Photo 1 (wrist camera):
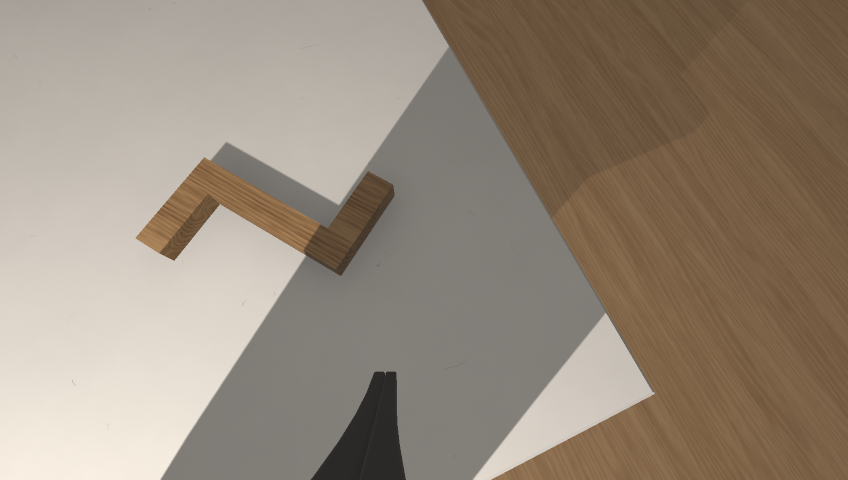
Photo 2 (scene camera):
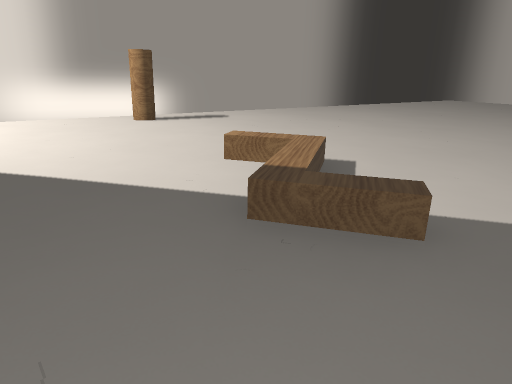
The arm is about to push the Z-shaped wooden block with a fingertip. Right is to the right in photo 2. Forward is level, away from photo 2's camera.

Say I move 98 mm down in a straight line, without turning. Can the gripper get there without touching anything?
Yes
